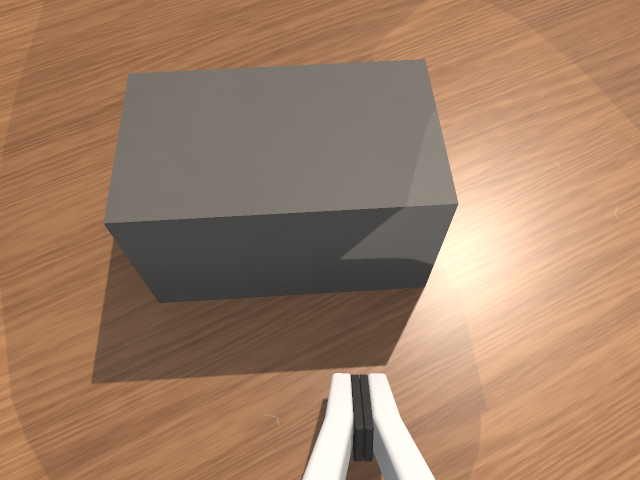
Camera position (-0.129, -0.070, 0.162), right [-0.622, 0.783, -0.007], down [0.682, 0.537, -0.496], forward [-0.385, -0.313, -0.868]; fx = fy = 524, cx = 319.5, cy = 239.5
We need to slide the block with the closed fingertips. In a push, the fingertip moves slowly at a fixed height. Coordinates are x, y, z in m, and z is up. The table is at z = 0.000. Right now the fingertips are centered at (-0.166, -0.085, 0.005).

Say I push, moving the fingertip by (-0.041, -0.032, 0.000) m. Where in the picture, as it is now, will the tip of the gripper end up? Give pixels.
(353, 238)

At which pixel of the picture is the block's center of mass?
(285, 186)

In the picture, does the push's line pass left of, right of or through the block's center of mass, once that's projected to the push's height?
Right of it

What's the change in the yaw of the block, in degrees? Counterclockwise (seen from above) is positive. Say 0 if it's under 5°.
17
